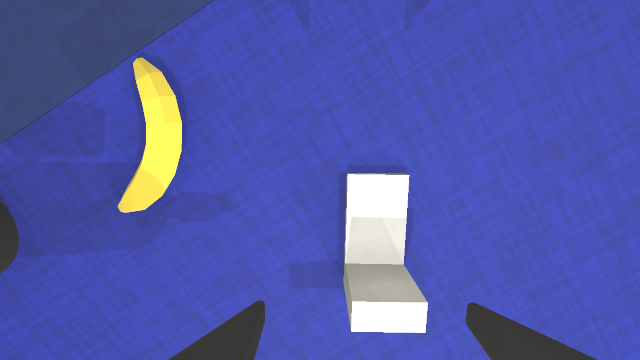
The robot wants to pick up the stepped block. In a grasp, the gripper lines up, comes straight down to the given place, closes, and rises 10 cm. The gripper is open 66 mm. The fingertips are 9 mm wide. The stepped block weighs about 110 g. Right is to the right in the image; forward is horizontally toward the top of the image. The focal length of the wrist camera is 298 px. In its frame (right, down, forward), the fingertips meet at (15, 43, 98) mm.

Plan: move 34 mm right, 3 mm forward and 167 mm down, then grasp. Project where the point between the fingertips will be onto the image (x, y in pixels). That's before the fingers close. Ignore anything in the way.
(376, 196)

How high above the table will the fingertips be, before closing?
5 mm

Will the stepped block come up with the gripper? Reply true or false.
true
